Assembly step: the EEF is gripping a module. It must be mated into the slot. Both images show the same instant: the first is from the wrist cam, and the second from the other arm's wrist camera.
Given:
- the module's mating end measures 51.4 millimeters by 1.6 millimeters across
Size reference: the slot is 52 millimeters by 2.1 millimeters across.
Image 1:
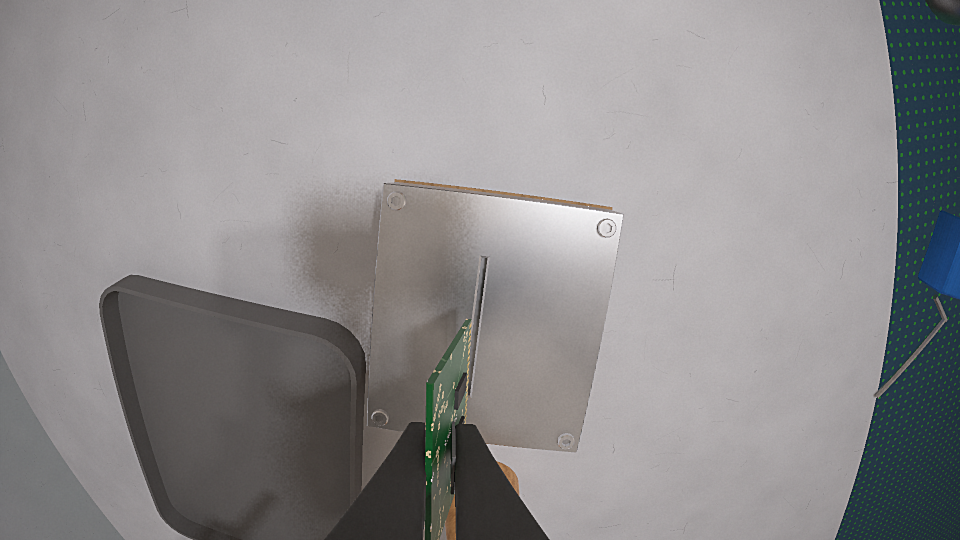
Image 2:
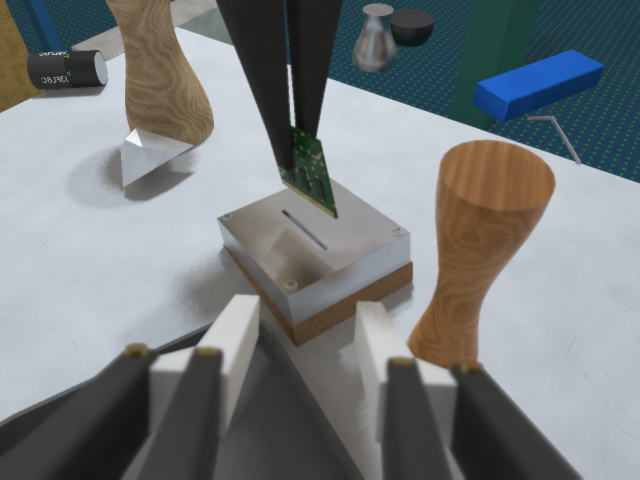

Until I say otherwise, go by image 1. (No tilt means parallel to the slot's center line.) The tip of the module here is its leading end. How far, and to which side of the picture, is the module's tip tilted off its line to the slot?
6° to the right

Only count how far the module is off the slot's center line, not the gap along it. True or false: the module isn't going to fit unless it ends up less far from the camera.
True

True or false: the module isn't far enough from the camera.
False

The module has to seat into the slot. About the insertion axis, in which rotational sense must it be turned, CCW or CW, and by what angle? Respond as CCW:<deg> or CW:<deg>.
CW:4
